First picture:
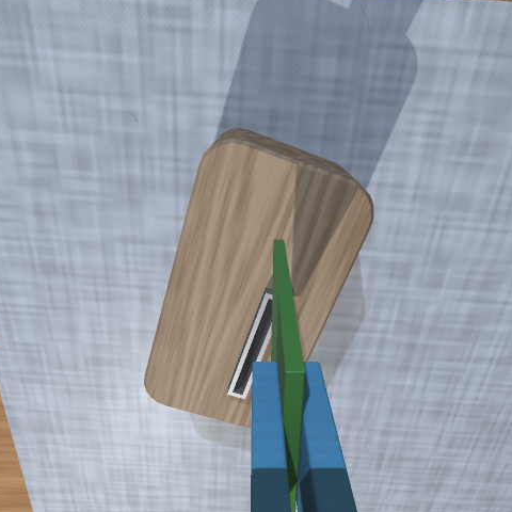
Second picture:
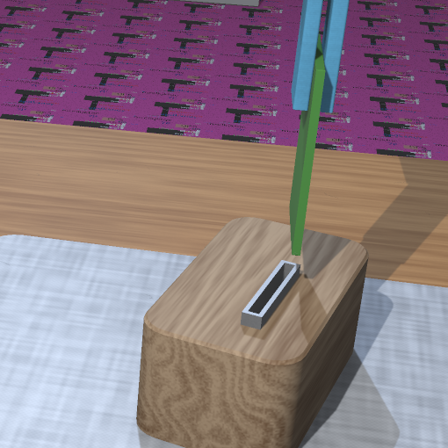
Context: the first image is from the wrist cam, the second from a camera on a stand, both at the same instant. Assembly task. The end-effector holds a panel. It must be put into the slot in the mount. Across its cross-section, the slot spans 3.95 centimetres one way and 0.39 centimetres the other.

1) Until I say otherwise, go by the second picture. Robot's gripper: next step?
Turn the panel 19° clockwise, as seen from its tail end. Move the panel 5.0 mm left and 23.2 mm towards the camera. Then guide it straight in.
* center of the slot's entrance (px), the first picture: [254, 349]
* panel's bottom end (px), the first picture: [277, 303]
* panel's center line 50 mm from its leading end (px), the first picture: [285, 407]
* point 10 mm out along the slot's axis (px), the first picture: [254, 365]
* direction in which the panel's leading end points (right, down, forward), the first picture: [0.01, -0.50, 0.86]
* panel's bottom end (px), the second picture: [294, 230]
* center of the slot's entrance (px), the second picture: [272, 287]
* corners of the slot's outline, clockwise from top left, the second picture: [284, 262], [295, 265], [258, 314], [247, 311]
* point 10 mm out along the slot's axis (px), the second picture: [275, 261]
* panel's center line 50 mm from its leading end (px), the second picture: [312, 97]
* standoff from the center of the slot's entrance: 11.2 mm
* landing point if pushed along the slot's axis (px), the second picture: [290, 258]
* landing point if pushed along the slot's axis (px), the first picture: [275, 288]
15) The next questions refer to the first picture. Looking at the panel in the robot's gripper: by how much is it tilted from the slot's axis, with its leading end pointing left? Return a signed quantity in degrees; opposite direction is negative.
0
